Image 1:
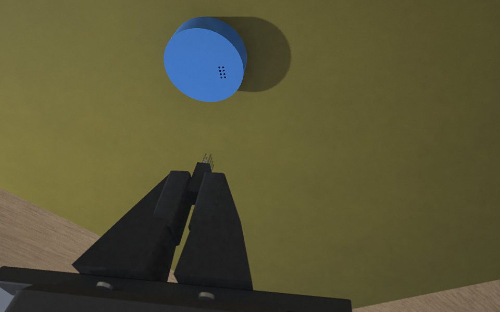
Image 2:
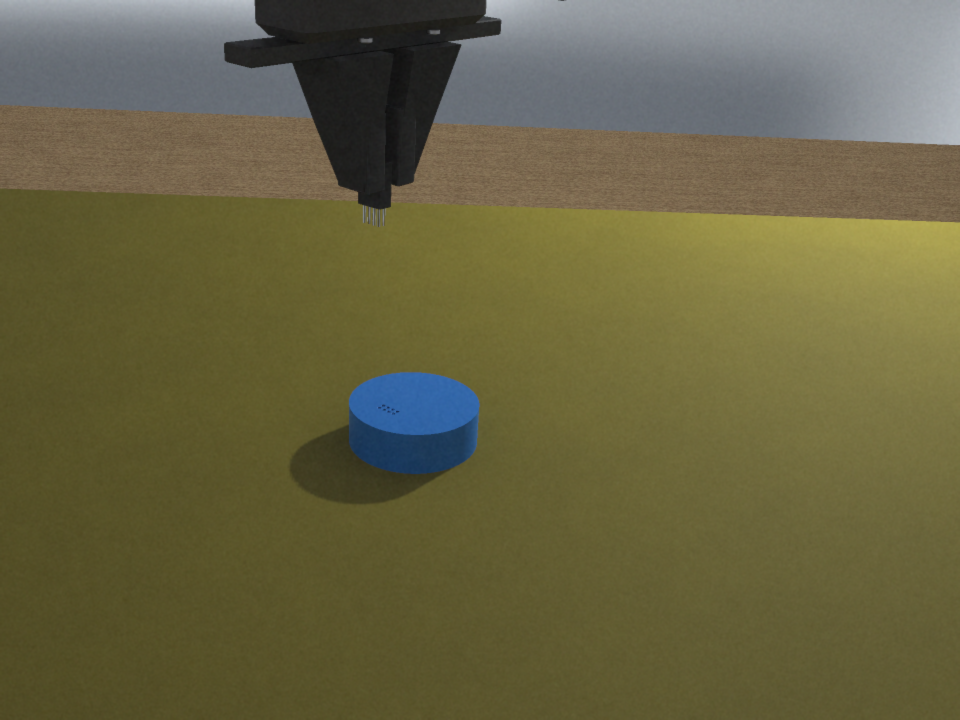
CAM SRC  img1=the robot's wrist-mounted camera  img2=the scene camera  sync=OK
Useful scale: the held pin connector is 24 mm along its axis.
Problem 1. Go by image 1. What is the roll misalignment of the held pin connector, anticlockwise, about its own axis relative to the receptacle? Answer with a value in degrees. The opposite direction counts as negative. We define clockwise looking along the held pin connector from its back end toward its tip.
-3
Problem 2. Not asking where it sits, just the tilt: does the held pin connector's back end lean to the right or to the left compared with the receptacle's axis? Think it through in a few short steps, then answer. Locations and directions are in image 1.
Tip at (209, 159)
20 mm back along its center line: (198, 191)
If it were straight, that would be at (199, 190)
The difference has a component of 1.6 px to the left
At about 2.23 px/mm, that's 1.6 / 2.23 = 0.7 mm
Its back end leans asin(0.7 / 20) = 2° that way, so its tip points to the right
So: Left
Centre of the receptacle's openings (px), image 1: (222, 72)
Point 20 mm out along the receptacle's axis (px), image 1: (216, 88)
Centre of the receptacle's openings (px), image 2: (388, 409)
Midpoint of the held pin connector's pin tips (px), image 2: (373, 224)
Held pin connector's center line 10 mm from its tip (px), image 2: (374, 197)
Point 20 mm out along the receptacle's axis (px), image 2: (389, 366)
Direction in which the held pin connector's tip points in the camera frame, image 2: [-0.06, 0.92, 0.38]
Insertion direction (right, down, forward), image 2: [-0.06, 0.90, 0.44]
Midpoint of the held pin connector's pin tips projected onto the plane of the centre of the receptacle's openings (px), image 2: (371, 416)
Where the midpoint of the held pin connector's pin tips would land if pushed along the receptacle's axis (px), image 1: (235, 73)
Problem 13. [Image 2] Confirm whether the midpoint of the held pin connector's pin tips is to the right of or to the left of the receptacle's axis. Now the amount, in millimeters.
Left, 6.9 mm
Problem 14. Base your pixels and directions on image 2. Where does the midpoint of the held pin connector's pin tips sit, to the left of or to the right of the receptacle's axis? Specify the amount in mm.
Left, 6.9 mm
